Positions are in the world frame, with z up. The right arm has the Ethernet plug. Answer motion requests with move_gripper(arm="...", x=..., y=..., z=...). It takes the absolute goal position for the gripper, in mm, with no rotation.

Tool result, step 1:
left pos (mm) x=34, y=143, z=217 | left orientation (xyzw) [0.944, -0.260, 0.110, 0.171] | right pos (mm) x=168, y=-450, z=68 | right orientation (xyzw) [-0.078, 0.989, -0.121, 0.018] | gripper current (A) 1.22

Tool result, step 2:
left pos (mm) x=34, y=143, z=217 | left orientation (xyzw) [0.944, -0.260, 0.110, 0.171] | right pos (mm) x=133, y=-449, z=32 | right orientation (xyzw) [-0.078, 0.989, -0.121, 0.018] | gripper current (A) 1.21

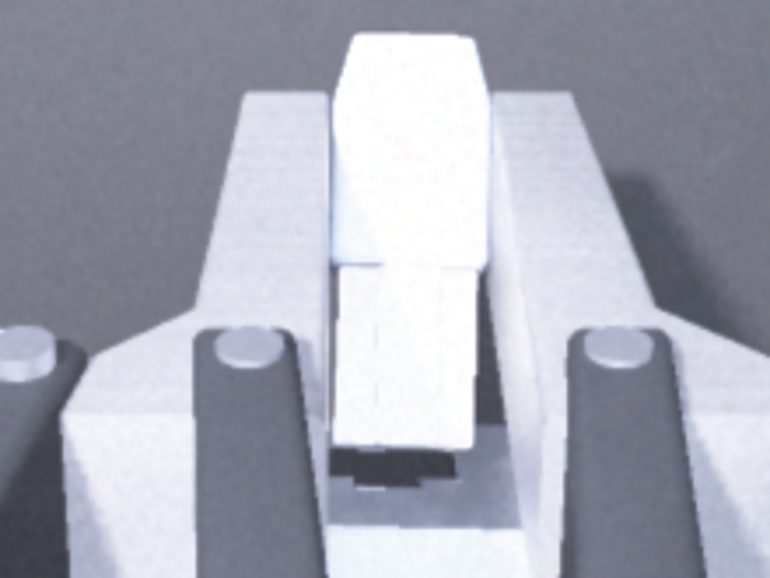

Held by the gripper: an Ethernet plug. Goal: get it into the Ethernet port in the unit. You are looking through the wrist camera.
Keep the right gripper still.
move_gripper(arm="right", x=133, y=-449, z=32)
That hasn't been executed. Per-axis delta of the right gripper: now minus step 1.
x=-35, y=1, z=-36
